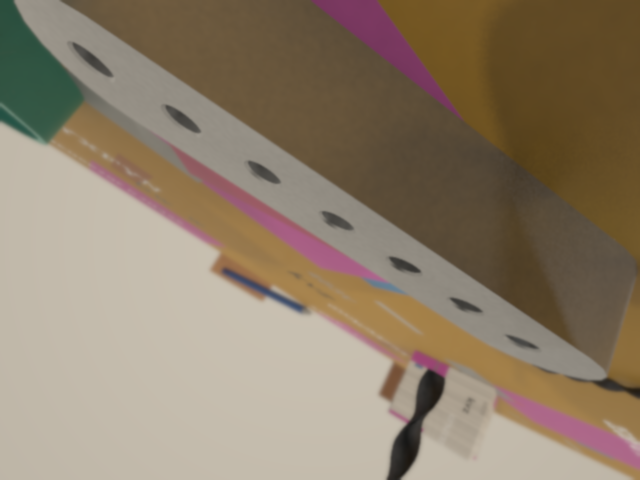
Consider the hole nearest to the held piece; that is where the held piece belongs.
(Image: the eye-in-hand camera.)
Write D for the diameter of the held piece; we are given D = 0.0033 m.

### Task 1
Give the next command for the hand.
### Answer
It's lined up and straight, so push it straight in.
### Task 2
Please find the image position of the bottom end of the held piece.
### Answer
[436, 373]
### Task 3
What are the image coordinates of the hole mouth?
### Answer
[464, 306]
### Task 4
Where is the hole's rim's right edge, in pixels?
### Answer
[481, 313]
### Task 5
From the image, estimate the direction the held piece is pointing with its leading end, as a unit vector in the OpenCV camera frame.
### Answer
[0.47, -0.85, 0.25]
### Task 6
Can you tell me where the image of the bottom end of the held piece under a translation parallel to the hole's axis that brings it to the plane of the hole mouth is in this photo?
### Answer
[464, 306]
